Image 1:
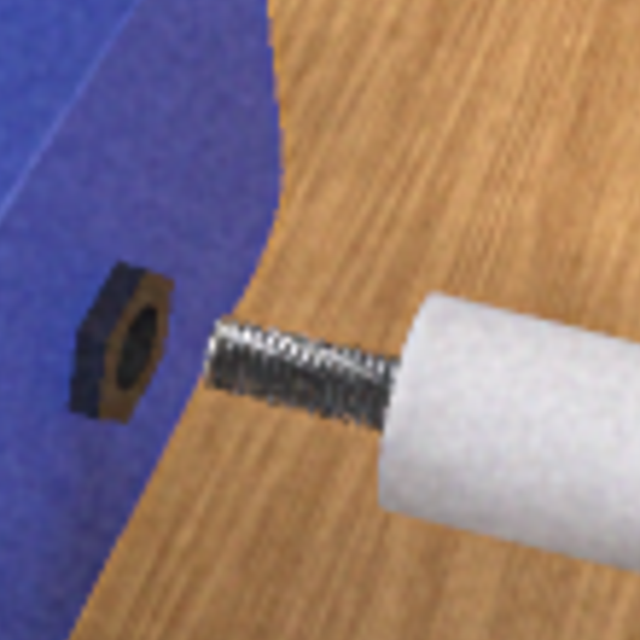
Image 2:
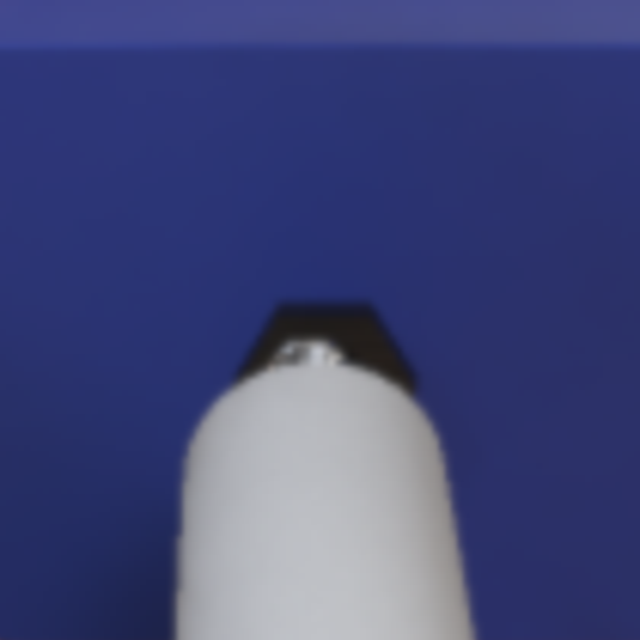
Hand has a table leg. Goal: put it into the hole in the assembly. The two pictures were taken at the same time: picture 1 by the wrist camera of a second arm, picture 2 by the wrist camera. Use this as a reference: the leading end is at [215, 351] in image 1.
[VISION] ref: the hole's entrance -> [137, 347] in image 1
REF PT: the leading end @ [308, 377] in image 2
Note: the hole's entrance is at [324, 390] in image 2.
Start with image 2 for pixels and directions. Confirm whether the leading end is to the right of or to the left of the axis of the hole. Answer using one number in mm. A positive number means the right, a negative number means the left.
-1.6

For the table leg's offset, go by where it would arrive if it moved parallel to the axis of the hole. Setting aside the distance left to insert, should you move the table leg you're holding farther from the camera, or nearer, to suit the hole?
Farther

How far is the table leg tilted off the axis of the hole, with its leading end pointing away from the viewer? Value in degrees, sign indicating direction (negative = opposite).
0

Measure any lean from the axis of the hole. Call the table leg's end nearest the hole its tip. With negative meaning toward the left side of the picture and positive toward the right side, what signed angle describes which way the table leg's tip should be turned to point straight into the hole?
+3°

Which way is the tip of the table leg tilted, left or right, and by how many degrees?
Left, 3 degrees
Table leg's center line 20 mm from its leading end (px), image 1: [406, 399]
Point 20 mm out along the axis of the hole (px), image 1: [314, 402]
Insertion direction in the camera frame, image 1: [-0.94, -0.23, 0.25]
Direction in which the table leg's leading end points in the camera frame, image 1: [-0.96, -0.19, 0.21]
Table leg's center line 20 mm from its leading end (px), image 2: [314, 479]
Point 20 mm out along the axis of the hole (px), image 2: [319, 487]
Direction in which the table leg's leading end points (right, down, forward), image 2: [-0.05, -0.32, 0.95]
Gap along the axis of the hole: 10.1 mm
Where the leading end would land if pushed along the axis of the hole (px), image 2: [312, 333]
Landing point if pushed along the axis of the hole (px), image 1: [124, 323]

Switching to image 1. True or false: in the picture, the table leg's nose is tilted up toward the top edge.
False

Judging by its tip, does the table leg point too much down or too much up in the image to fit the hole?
down

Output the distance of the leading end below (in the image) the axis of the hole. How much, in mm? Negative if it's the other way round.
-1.9
